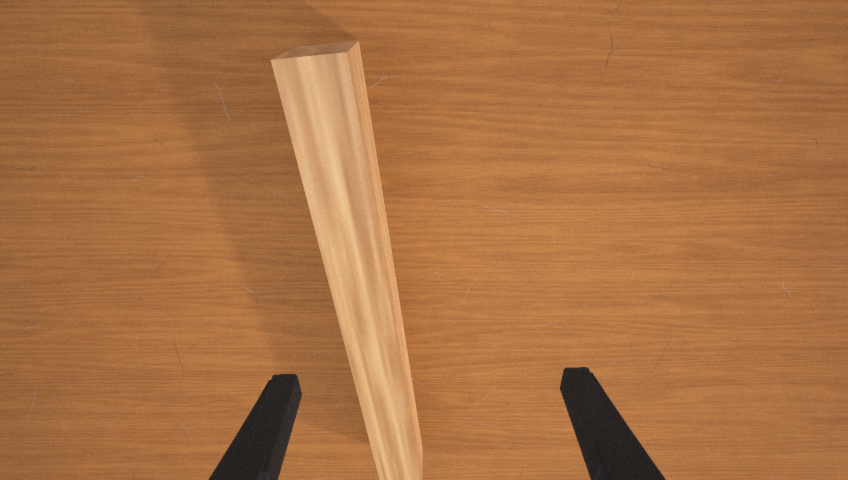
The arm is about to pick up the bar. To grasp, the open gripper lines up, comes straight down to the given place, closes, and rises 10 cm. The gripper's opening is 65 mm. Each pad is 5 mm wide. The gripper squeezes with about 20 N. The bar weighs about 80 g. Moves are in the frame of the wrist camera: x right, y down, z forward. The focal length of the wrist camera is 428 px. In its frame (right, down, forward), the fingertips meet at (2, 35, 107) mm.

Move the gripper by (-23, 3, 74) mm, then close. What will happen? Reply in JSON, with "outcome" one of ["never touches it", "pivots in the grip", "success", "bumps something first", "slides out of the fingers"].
{"outcome": "success"}
